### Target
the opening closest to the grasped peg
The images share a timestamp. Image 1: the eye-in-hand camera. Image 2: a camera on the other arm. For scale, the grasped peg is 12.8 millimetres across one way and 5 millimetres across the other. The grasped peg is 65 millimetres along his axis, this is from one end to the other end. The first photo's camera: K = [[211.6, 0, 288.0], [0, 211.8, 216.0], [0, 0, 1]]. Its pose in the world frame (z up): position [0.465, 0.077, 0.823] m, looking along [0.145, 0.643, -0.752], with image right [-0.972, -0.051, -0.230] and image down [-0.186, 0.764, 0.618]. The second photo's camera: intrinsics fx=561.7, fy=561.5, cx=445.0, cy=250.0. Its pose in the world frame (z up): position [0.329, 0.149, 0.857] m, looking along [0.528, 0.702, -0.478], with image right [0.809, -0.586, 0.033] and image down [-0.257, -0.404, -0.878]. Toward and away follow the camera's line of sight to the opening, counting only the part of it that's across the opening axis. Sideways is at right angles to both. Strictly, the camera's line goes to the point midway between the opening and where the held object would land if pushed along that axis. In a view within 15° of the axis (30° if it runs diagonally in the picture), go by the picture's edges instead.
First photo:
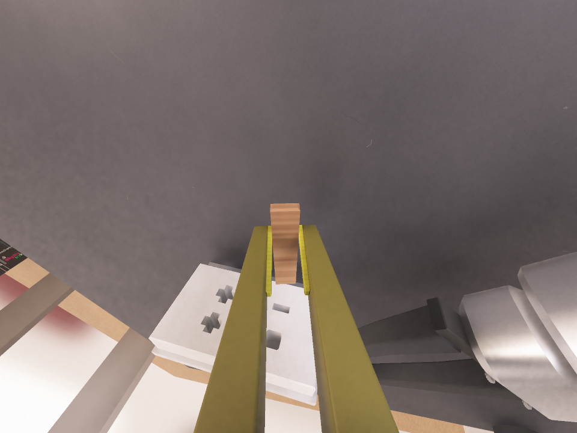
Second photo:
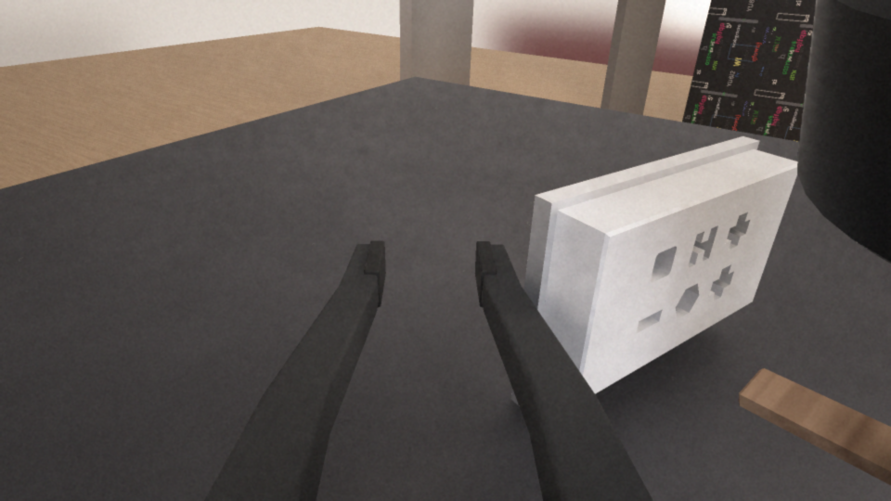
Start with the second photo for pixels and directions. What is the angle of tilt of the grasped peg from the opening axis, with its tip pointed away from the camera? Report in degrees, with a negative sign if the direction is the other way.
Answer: 2
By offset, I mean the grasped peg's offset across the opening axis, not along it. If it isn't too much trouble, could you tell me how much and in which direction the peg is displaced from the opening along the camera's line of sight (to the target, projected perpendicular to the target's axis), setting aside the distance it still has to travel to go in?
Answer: 1 mm toward the camera
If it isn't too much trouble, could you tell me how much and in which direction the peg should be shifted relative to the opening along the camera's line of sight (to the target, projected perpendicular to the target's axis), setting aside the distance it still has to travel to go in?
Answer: 1 mm away from the camera
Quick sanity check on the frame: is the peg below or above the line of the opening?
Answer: Below
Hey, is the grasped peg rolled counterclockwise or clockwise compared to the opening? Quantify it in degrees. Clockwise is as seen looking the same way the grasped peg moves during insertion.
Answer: Counterclockwise, 16°
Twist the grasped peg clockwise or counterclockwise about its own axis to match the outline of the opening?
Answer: Clockwise
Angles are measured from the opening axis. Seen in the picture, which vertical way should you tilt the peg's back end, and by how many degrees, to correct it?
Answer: Down, 5°
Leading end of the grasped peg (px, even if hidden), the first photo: [285, 281]
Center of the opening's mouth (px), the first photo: [281, 308]
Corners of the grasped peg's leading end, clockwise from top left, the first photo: [276, 279], [293, 278], [294, 283], [277, 283]
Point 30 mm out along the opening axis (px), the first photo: [282, 286]
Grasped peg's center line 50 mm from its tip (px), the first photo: [285, 229]
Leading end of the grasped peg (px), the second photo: [748, 385]
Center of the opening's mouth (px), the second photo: [649, 321]
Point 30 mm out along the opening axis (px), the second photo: [732, 370]
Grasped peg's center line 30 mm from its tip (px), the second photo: [866, 443]
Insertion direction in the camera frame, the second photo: [-0.59, -0.40, 0.70]
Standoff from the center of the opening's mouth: 36 mm
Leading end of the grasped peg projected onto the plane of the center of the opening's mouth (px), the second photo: [645, 324]
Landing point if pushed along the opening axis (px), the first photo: [283, 308]
